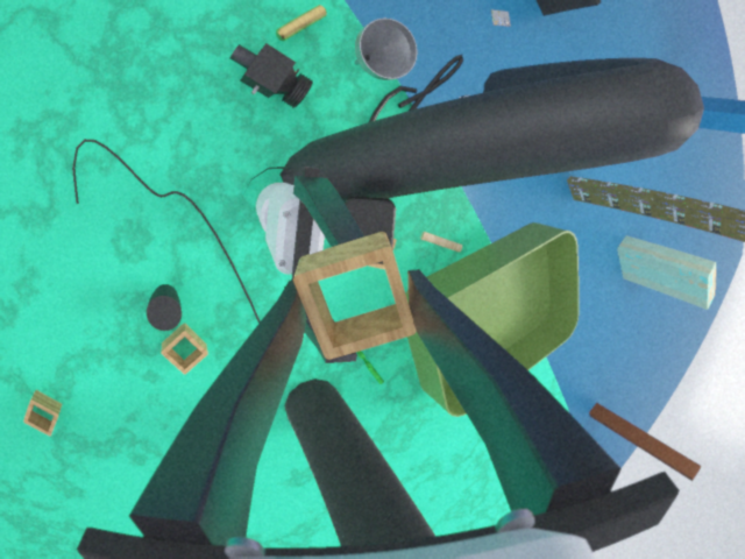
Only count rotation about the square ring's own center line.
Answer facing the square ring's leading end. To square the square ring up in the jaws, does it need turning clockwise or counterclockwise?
Counterclockwise

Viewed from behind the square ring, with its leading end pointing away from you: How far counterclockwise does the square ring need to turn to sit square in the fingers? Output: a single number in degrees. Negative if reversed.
-13

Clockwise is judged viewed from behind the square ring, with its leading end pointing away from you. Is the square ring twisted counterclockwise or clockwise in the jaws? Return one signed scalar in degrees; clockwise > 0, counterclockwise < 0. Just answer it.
-13

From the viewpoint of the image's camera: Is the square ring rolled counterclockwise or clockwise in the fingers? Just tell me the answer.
Counterclockwise
